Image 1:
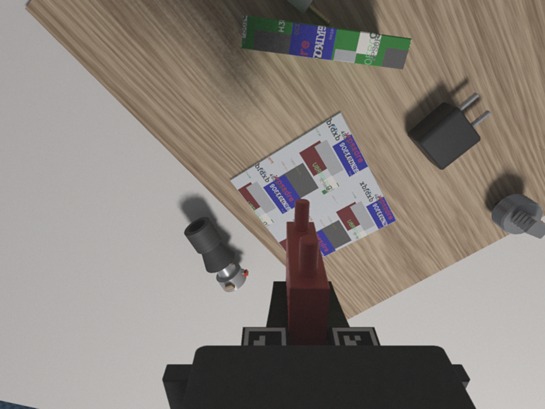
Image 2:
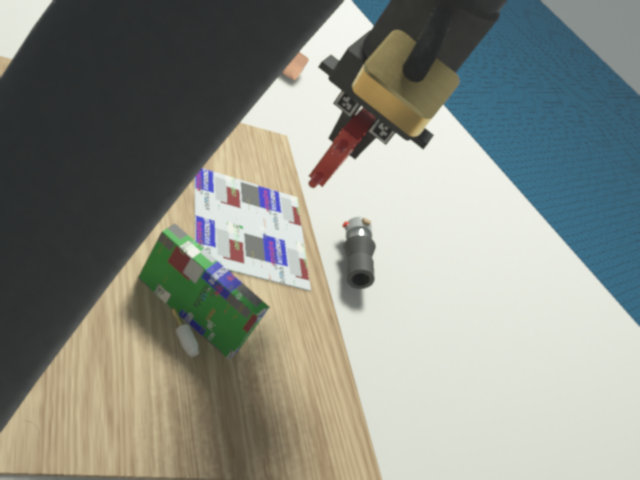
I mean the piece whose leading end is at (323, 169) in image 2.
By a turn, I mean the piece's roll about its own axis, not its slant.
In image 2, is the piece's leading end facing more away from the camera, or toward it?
toward

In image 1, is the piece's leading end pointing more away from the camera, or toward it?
toward

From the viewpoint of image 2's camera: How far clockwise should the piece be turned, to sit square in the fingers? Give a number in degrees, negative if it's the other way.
-1.2

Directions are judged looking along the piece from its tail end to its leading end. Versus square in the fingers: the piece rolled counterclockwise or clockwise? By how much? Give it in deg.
1.2° counterclockwise
